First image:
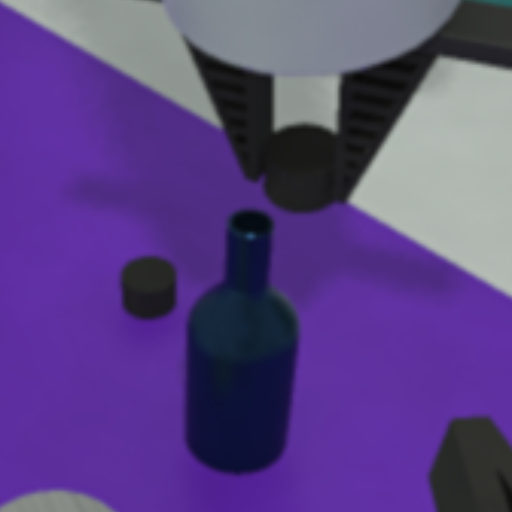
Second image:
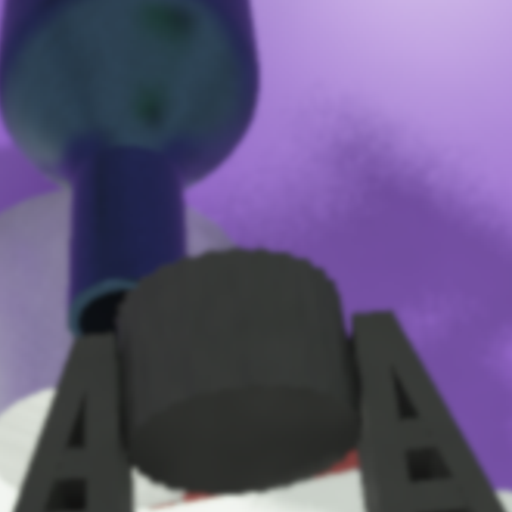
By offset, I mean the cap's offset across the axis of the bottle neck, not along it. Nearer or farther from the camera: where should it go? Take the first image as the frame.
nearer
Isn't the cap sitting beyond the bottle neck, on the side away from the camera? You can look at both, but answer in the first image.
Yes
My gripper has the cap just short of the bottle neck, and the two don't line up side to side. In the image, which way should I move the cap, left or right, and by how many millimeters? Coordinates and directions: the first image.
Left, 11.8 mm
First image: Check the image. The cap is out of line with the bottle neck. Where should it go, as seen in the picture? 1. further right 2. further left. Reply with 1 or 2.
2
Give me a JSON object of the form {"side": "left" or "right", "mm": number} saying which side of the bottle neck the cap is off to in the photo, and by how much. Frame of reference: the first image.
{"side": "right", "mm": 11.8}
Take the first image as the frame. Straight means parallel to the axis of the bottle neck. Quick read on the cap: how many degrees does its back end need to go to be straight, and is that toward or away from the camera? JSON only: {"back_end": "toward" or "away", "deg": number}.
{"back_end": "away", "deg": 7}
